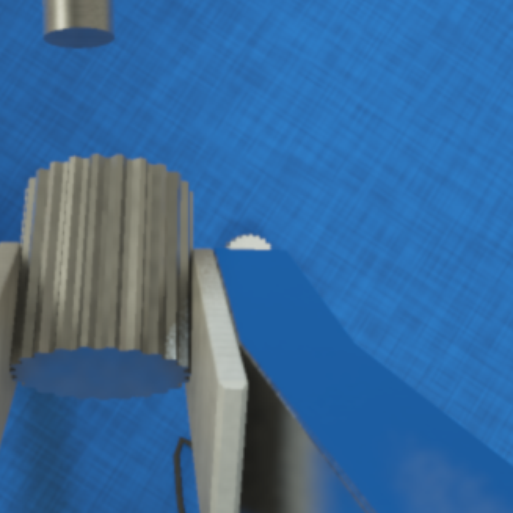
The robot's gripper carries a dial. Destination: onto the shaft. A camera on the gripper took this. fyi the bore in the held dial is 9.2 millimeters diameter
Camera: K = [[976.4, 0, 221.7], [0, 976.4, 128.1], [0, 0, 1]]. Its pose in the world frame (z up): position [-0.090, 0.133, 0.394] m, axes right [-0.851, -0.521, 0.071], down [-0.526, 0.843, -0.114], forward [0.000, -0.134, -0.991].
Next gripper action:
Tilt the dial's rear end 4.3° right and 18.6° to the far side, pivoting on its leading end. Move the dial 3 mm left. Then slide it straight on.
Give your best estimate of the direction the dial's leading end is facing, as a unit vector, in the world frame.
[0.46, -0.79, -0.41]
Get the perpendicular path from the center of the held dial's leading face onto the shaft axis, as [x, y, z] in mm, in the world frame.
[2.8, 1.8, 0.2]
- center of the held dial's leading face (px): (110, 194)
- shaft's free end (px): (79, 38)
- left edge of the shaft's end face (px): (43, 38)
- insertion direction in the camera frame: [-0.05, -0.98, 0.20]
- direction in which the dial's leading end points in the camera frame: [-0.01, -0.86, 0.51]
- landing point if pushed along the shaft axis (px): (105, 37)
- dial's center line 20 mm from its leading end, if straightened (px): (115, 362)
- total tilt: 19.0°
